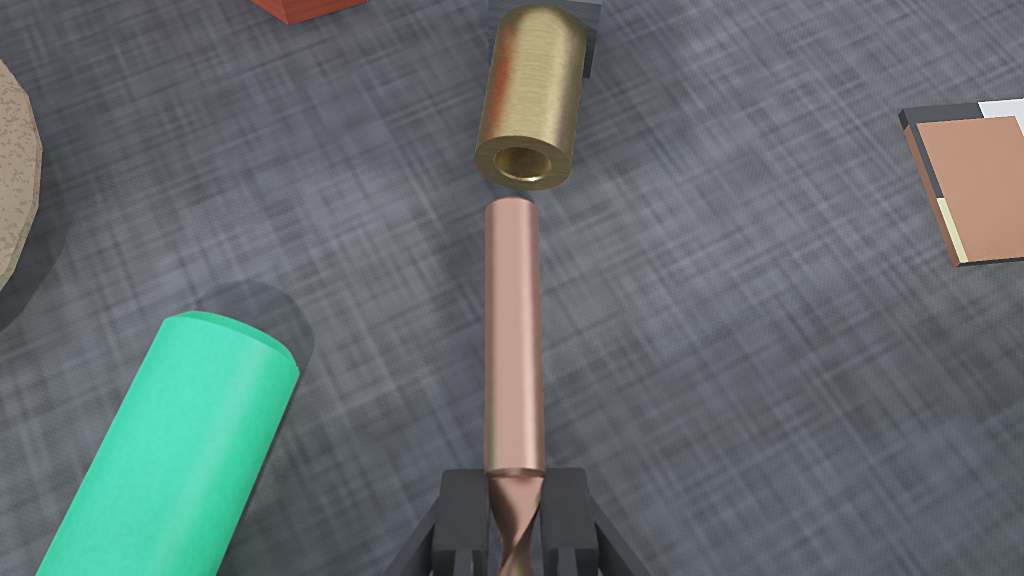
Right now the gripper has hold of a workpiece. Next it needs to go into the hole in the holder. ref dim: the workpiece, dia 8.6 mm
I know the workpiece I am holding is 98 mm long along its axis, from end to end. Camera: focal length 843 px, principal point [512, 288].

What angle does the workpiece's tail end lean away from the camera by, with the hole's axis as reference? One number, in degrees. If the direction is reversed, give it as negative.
-0.7

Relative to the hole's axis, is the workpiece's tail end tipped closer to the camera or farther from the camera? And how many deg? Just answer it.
0.7° closer

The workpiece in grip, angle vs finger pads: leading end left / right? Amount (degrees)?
0.0°

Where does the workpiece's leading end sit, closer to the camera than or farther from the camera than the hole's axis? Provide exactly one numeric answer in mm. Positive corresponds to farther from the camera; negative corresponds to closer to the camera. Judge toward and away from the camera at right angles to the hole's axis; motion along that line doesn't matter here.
1

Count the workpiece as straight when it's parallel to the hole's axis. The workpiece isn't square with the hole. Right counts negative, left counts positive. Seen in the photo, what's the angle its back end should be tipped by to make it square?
8.3°

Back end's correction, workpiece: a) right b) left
b
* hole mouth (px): [522, 164]
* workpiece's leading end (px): [511, 207]
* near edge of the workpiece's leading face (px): [513, 196]
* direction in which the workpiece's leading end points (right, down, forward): [-0.01, -0.91, 0.42]
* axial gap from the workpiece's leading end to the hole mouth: 8 mm
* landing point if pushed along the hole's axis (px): [517, 166]
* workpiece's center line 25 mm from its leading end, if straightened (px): [489, 350]
